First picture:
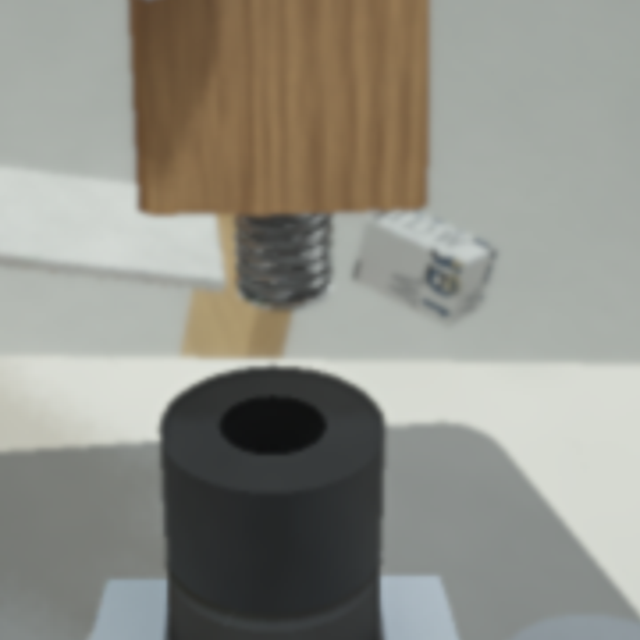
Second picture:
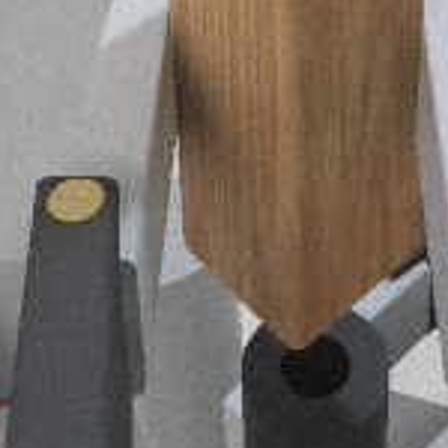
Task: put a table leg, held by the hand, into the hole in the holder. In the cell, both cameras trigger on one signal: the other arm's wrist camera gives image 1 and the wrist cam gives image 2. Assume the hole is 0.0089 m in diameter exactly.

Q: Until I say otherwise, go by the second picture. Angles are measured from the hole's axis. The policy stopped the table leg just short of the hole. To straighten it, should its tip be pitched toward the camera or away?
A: Its tip should be pitched toward the camera.
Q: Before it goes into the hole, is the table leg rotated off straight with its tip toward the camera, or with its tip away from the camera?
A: It's rotated with its tip away from the camera.
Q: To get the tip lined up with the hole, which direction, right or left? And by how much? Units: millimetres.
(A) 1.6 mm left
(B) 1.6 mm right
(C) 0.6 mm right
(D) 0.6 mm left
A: B
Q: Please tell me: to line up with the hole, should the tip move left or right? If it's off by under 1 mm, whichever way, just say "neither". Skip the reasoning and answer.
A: Right
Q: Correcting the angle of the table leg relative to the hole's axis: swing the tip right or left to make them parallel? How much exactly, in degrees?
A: 1.0° left
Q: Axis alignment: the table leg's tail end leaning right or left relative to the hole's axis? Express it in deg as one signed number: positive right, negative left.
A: -1.0
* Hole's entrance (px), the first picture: (272, 424)
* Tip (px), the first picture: (284, 290)
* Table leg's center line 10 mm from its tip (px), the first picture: (282, 173)
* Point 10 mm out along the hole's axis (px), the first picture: (272, 319)
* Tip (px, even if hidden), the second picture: (303, 301)
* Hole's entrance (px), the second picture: (315, 365)
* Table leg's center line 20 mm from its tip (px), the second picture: (301, 187)
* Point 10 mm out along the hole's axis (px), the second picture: (316, 312)
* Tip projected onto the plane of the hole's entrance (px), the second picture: (303, 366)
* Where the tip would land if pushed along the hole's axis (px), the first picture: (284, 416)
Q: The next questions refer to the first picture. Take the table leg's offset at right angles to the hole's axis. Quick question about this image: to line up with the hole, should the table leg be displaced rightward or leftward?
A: It should be displaced leftward.
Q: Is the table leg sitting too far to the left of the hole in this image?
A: No
